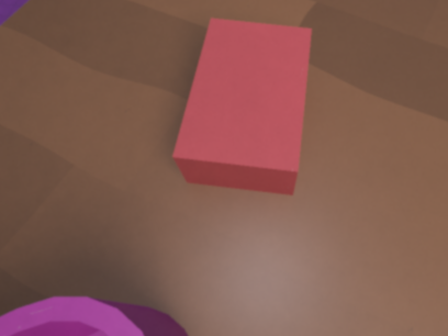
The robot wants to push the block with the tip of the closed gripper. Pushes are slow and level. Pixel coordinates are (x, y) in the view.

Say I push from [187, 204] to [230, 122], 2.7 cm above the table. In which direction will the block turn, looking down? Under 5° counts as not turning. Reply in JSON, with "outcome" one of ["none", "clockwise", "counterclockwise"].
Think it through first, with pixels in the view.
In the view, it goes mostly up.
The center of mass is at [250, 103]. Projected to the push's height, it's at [249, 91].
The push's line passes through the center of mass.
Pushing up, through the center of mass, slides it with almost no turn.
Answer: {"outcome": "none"}
